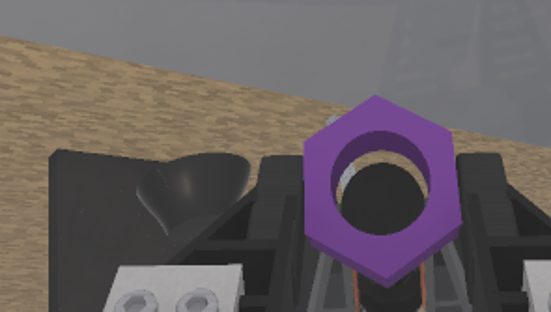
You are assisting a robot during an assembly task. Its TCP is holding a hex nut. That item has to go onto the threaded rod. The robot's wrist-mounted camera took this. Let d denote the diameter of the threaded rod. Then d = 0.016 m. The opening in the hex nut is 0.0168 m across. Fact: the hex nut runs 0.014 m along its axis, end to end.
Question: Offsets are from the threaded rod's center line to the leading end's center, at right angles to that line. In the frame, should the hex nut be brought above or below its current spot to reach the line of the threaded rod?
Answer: Below

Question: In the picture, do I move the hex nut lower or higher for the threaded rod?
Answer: Move it lower in the picture.
